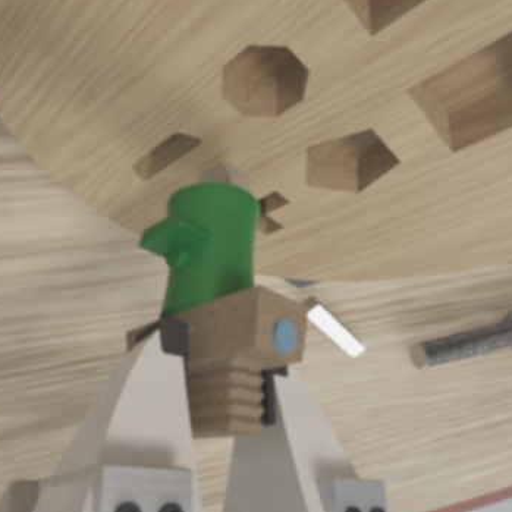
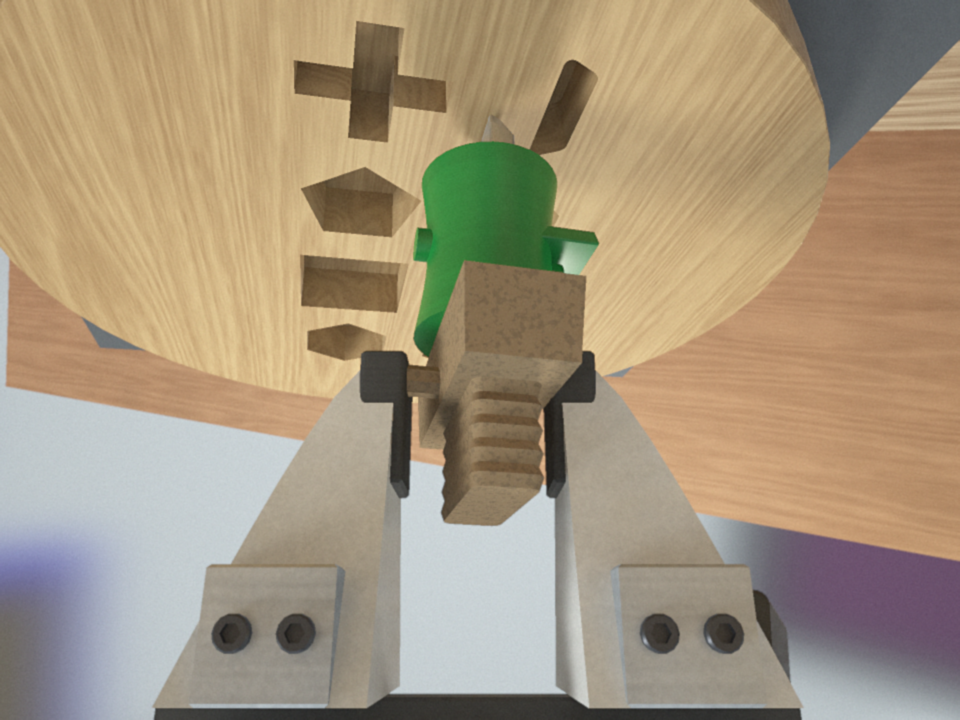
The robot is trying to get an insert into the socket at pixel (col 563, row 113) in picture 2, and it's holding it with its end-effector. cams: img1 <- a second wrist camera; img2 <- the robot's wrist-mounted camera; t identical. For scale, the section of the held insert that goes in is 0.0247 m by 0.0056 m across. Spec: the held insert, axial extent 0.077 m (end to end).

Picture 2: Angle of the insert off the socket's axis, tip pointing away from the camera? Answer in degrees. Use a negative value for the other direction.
1
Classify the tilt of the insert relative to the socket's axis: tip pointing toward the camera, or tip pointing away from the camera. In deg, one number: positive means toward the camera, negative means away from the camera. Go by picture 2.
-1
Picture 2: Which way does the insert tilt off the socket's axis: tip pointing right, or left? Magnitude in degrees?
right, 2°
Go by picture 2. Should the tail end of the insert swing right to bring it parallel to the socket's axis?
yes
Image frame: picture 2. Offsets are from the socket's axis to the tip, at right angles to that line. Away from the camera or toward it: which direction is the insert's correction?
Toward the camera.
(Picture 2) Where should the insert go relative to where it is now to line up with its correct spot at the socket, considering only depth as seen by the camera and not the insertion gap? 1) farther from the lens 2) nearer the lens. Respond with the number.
2
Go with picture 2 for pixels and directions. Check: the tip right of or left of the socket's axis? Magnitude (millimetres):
left, 15.2 mm
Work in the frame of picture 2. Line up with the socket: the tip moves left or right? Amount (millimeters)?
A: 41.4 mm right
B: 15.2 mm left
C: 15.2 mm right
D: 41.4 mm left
C
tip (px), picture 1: x=214, y=170
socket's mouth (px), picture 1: x=162, y=156
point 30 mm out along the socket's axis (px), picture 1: x=152, y=248
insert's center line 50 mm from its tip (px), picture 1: x=209, y=331
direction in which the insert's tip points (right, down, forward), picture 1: [0.02, -0.95, 0.31]
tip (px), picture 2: x=489, y=135
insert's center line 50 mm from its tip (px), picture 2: x=488, y=355
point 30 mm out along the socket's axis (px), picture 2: x=576, y=239
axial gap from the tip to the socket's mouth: 0.9 mm
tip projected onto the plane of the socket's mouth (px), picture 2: x=489, y=131
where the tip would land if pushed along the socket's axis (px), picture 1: x=214, y=168
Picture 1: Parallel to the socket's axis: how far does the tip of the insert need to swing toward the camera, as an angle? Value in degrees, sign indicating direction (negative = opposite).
-1
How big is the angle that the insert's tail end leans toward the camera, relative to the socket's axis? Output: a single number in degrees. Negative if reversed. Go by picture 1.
-1
